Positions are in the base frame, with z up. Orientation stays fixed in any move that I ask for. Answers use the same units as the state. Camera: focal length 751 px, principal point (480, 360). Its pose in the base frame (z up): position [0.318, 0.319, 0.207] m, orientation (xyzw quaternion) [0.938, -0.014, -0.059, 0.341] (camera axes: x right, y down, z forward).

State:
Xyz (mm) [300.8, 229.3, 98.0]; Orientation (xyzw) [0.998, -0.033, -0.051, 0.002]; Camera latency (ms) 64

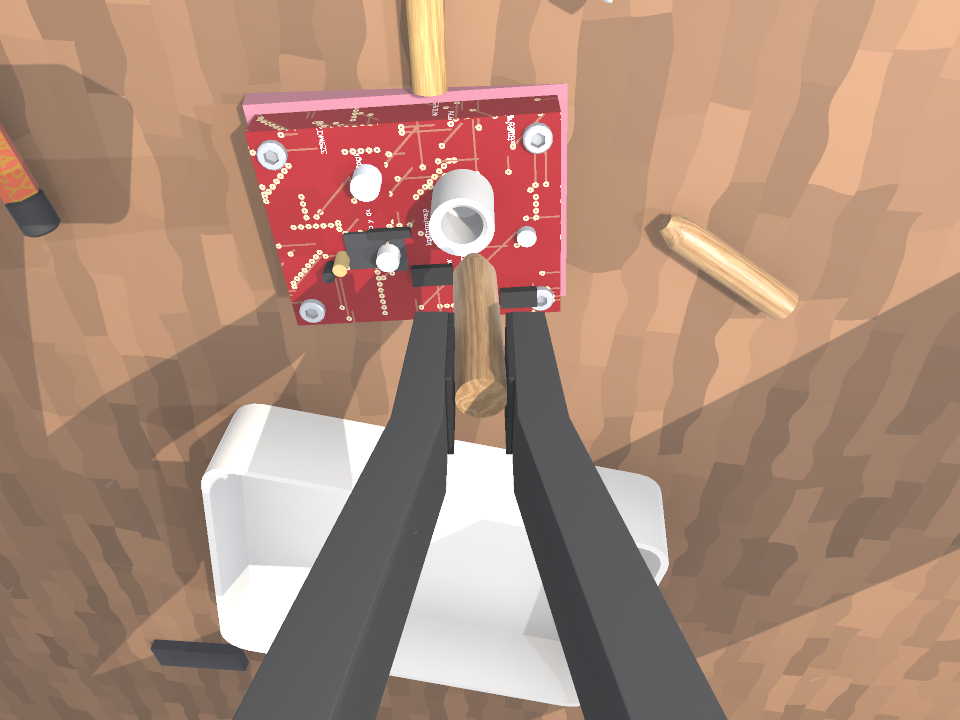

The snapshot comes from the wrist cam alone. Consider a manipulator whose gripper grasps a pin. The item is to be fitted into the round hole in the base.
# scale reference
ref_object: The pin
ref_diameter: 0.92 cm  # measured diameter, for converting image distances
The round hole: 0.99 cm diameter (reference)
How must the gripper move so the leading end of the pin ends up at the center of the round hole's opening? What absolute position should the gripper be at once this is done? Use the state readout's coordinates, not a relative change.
[296.5, 229.7, 83.8]
